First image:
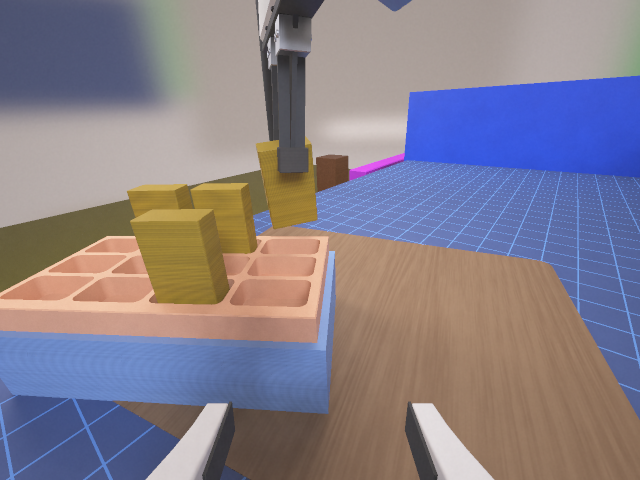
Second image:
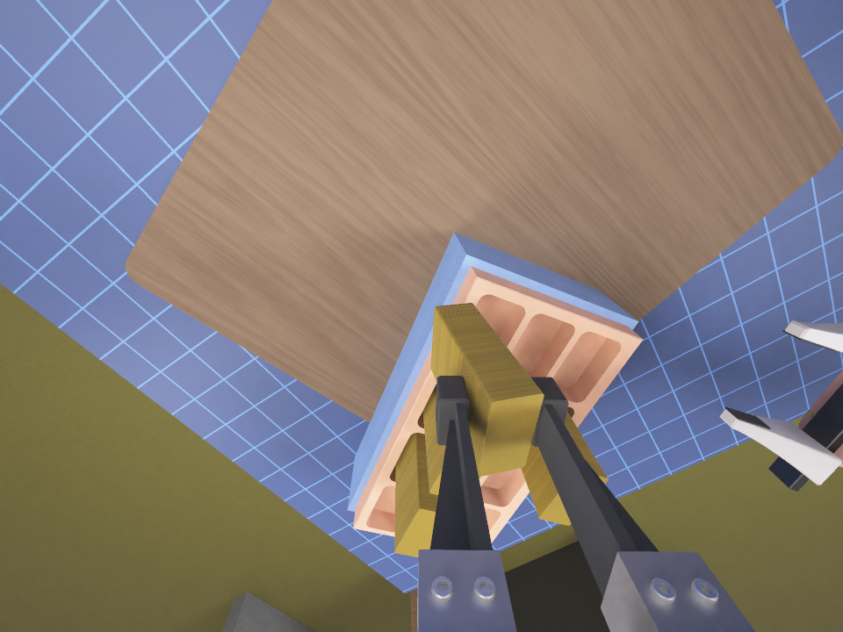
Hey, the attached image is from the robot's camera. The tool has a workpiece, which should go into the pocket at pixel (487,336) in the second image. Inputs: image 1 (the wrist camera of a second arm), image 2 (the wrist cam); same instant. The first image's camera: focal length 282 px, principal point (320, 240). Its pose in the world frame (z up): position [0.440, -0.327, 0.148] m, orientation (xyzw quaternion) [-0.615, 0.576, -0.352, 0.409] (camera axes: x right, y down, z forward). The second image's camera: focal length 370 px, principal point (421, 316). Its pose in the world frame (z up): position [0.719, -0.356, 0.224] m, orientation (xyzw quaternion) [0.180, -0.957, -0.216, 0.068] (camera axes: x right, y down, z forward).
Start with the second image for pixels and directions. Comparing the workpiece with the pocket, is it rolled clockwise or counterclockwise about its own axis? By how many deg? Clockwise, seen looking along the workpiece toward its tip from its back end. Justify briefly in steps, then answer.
Across its tip, its midline runs from (432, 339) to (469, 335)
Matched to the pocket, that would run from (433, 333) to (467, 341)
So it's rolled about 21° counterclockwise
Answer: Counterclockwise, 21°
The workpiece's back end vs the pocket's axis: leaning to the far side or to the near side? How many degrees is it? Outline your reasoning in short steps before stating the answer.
If it were straight, the workpiece would be seen about 30° from end-on
It's seen about 39° from end-on
Its back end leans 39 - 30 = 9° to the far side, so its tip points to the near side
Answer: Far side, 9°
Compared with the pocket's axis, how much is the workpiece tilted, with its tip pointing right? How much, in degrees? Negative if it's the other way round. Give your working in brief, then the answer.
Tip at (451, 337)
50 mm back along its center line: (492, 408)
If it were straight, that would be at (467, 402)
The difference has a component of 21.3 px right
At about 2.64 px/mm, that's 21.3 / 2.64 = 8.1 mm
Its back end leans asin(8.1 / 50) = 9° that way, so its tip points left
Answer: -9
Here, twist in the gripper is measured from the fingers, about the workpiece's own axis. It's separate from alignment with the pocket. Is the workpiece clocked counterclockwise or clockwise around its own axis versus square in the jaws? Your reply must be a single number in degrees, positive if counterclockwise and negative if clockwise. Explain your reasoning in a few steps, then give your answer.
Across its tip, its midline runs from (432, 339) to (469, 335)
Square in the fingers, that would run from (432, 340) to (469, 335)
So it's rolled about 1° clockwise
Answer: -1
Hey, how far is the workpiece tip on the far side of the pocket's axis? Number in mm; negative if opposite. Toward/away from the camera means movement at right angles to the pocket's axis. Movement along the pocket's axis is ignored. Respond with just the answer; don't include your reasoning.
-14.9
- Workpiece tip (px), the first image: (293, 218)
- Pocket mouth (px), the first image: (291, 246)
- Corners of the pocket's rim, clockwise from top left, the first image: (267, 239), (320, 239), (317, 254), (258, 253)
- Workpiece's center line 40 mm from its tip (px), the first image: (287, 175)
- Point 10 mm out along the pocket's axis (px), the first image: (290, 234)
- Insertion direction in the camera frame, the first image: [0.04, 0.91, 0.42]
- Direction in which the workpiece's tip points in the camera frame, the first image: [0.06, 0.79, 0.61]
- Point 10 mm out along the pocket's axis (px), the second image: (491, 345)
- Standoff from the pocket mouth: 14.6 mm
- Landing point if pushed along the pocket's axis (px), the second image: (447, 324)
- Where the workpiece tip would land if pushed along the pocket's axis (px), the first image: (295, 234)
